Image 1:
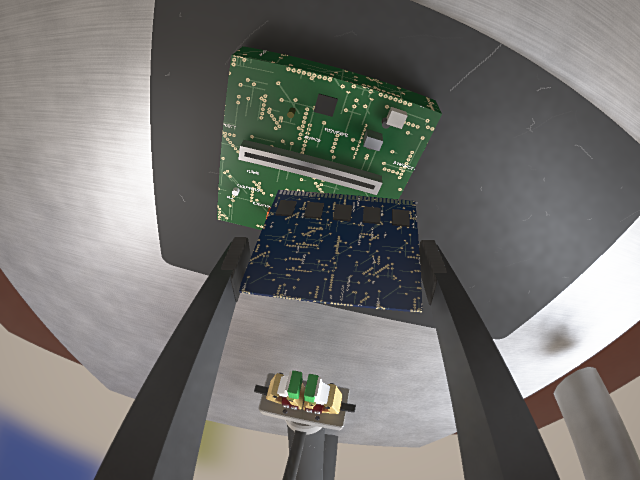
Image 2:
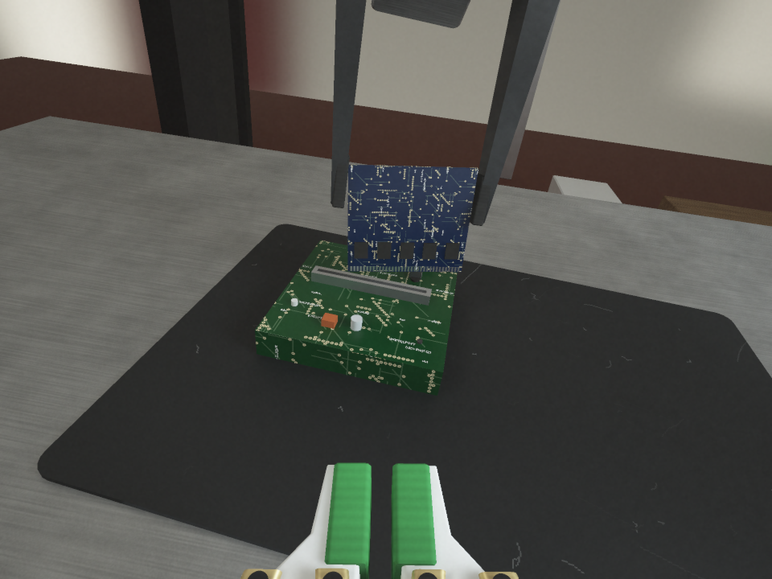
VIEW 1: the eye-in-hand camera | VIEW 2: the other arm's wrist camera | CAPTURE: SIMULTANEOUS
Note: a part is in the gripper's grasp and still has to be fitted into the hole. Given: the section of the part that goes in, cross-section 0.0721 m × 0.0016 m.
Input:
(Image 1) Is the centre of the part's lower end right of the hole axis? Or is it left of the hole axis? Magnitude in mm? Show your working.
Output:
Leading end at (346, 195), hole at (310, 170)
Gap along the axis ≈ 12.7 mm
Pushed straight in, it lands at (347, 181)
Its miss has a component of 38.2 px right
Scale that way ≈ 1.84 px/mm
Offset = 38.2 / 1.84 = 20.8 mm
Answer: 20.8 mm right

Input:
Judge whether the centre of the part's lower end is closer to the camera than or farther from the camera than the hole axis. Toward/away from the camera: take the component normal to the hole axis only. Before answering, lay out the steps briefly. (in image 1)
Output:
Image 1: leading end at (346, 195), hole at (310, 170)
Image 2: leading end at (405, 271), hole at (371, 280)
Let g be the gap along the axis, d the offset away from image 1's camera, and s the offset to the right in image 1
s ≈ 20.7 mm
In image 1 it looks 8.8 mm out along the axis: 0.57 g + 0.82 d - 0.08 s = 8.8
In image 2 it looks 8.1 mm out along the axis: 0.83 g - 0.55 d - 0.01 s = 8.1
Solving: g = 12.6 mm, d = 4.0 mm
Answer: Farther

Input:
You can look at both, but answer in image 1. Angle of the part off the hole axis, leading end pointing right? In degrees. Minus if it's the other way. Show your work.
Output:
Leading end at (346, 195)
50 mm back along its center line: (333, 268)
If it were straight, that would be at (340, 270)
The difference has a component of 7.0 px left
At about 2.41 px/mm, that's 7.0 / 2.41 = 2.9 mm
Its tail end leans asin(2.9 / 50) = 3° that way, so its leading end points right
Answer: +3

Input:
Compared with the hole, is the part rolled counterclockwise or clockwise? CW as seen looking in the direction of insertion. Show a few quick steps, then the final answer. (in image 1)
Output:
Across its leading end, its midline runs from (281, 190) to (412, 201)
Matched to the hole, that would run from (281, 176) to (407, 215)
So it's rolled about 16° counterclockwise
Answer: Counterclockwise

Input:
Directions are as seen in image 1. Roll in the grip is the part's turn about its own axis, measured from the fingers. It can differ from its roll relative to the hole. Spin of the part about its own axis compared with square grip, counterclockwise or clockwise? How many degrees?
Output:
0 degrees
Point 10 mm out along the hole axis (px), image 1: (307, 180)
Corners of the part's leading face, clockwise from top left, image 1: (281, 189), (412, 200), (412, 202), (281, 192)
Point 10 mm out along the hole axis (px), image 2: (372, 267)
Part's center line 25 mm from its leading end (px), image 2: (408, 235)
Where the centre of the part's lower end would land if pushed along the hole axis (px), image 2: (402, 287)

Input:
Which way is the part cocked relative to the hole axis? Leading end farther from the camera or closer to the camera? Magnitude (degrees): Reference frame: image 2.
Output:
1 degree closer
